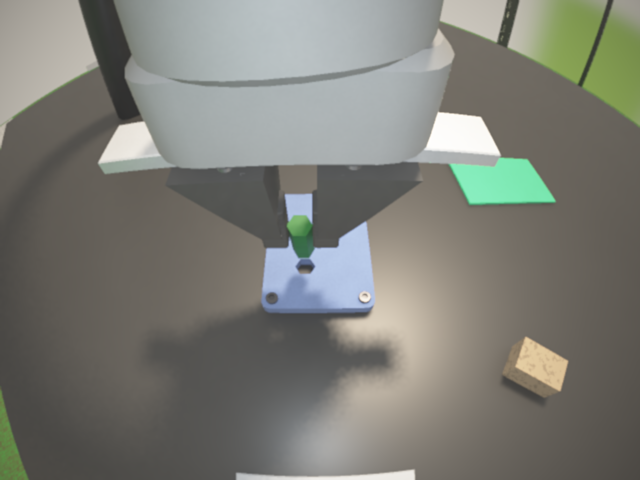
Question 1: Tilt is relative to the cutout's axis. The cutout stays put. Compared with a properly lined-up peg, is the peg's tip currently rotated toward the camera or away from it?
The tip is rotated 16° away from the camera.

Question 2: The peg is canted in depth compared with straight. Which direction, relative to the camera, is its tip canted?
Away from the camera

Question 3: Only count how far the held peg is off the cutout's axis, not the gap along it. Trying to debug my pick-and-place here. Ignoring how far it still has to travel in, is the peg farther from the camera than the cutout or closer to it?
Closer

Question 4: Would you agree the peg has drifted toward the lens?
Yes

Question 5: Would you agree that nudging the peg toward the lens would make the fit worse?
Yes

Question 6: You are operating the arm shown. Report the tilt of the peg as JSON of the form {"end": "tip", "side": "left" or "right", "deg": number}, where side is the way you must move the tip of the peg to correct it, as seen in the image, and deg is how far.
{"end": "tip", "side": "left", "deg": 2}

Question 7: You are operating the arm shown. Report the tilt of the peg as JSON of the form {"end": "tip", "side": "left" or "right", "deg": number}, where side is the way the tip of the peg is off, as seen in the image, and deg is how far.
{"end": "tip", "side": "right", "deg": 2}
